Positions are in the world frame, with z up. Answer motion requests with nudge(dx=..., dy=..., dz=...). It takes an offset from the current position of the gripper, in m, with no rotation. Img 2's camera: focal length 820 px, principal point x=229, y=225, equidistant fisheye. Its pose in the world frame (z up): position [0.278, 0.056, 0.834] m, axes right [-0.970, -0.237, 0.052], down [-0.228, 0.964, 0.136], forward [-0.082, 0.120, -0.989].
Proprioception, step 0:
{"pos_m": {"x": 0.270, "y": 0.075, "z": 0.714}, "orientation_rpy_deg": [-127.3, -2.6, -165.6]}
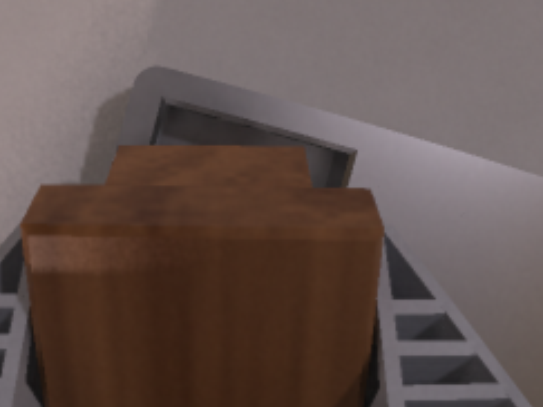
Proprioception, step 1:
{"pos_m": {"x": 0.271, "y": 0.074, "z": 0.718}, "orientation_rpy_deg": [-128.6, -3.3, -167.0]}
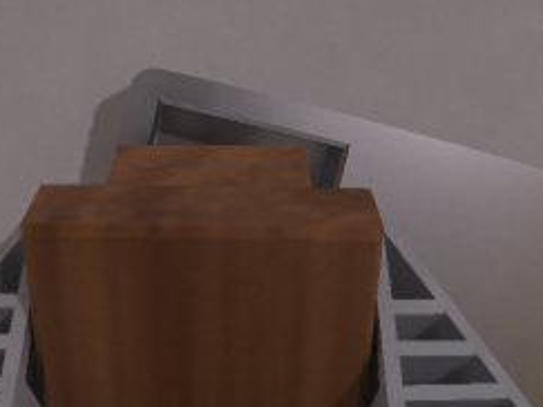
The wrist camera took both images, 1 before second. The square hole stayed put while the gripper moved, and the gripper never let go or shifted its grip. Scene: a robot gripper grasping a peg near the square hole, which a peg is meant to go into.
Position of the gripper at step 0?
{"x": 0.270, "y": 0.075, "z": 0.714}

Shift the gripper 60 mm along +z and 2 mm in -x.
nudge(dx=-0.002, dy=0.000, dz=0.060)
